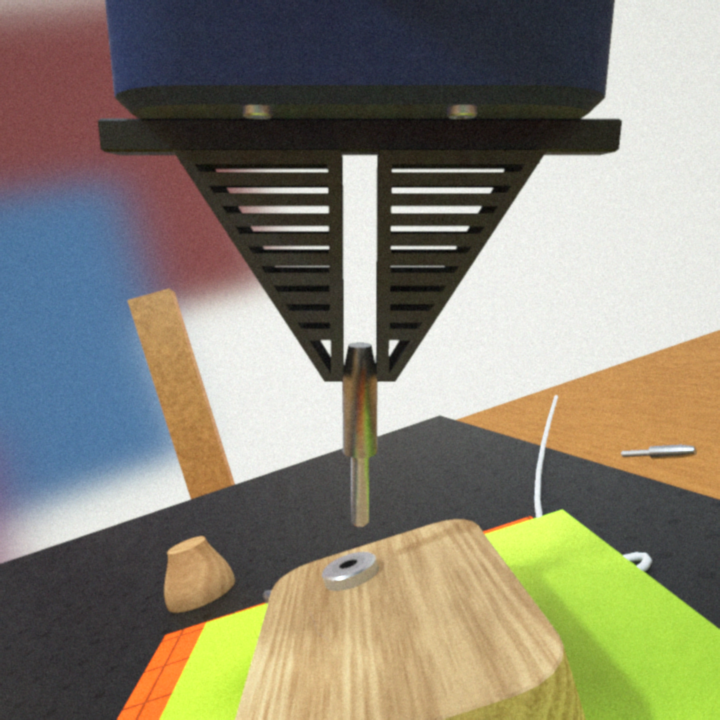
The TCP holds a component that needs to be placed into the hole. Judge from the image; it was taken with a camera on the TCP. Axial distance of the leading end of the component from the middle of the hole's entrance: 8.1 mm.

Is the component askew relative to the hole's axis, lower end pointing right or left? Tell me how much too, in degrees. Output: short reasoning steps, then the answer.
Lower end at (359,523)
30 mm back along its center line: (359,399)
If it were straight, that would be at (321,399)
The difference has a component of 34.9 px right
At about 4.48 px/mm, that's 34.9 / 4.48 = 7.8 mm
Its top leans asin(7.8 / 30) = 15° that way, so its lower end points left
So: Left, 15 deg
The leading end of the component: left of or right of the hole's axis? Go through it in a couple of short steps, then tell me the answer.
Lower end at (359,523), hole at (348,564)
Gap along the axis ≈ 8.1 mm
Pushed straight in, it lands at (370,556)
Its miss has a component of 23.2 px right
Scale that way ≈ 4.37 px/mm
Offset = 23.2 / 4.37 = 5.3 mm
So: Right
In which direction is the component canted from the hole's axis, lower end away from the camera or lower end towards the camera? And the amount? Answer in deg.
Away, 15 deg
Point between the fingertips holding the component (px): (359,374)
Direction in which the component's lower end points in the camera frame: [0.00, 0.97, 0.25]
